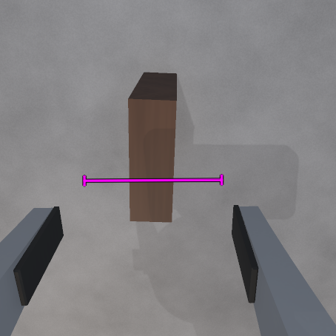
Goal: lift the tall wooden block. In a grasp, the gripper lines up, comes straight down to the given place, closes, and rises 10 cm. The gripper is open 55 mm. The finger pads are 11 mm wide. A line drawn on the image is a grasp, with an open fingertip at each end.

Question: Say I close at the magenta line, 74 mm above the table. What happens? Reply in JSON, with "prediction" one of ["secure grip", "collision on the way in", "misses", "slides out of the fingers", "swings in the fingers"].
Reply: {"prediction": "misses"}
